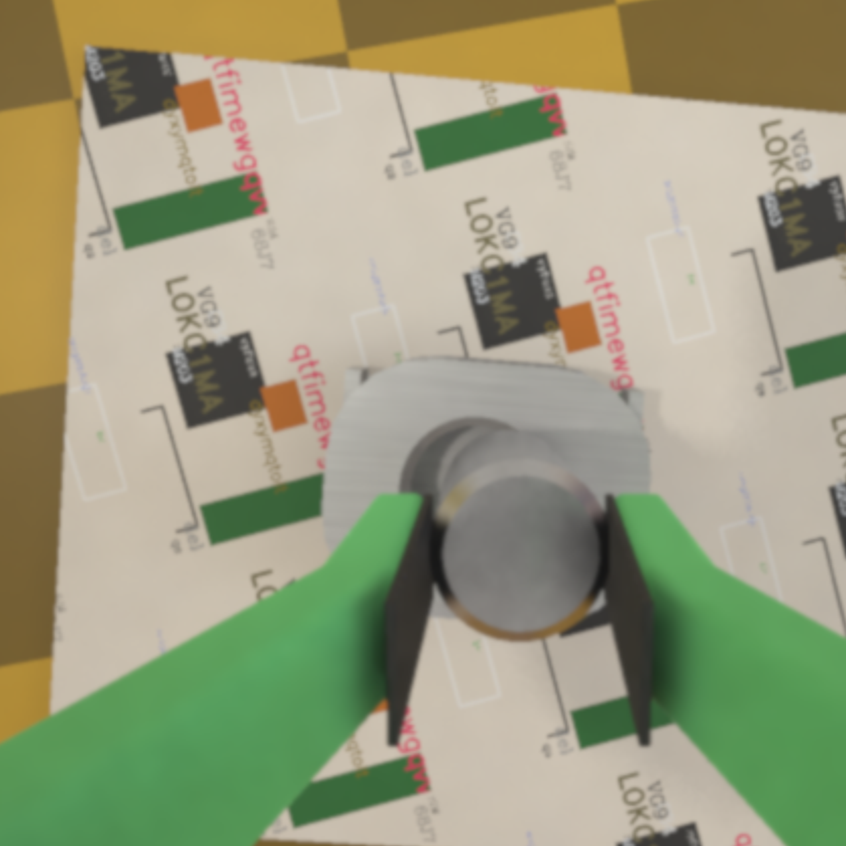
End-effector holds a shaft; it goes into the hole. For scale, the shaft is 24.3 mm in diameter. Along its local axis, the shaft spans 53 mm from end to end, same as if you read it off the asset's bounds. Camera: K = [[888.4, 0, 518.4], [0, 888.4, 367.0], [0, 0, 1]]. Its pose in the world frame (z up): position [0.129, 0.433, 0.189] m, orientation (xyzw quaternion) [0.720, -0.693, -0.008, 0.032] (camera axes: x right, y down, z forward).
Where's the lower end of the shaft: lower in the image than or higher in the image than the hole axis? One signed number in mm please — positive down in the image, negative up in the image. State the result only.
0.2
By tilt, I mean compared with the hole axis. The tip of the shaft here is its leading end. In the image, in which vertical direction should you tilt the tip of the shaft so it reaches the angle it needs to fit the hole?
Up
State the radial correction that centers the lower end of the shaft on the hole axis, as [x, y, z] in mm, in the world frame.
[-0.1, 6.1, 0.0]
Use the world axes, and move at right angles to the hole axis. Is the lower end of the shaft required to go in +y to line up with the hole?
Yes
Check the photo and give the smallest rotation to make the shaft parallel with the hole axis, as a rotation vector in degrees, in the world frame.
[-1, -3, 0]
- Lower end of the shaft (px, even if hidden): (506, 493)
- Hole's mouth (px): (474, 491)
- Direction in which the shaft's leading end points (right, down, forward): [-0.05, -0.01, 1.00]
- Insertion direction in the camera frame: [-0.03, -0.06, 1.00]
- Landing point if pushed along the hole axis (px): (506, 492)
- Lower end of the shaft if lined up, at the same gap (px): (474, 492)
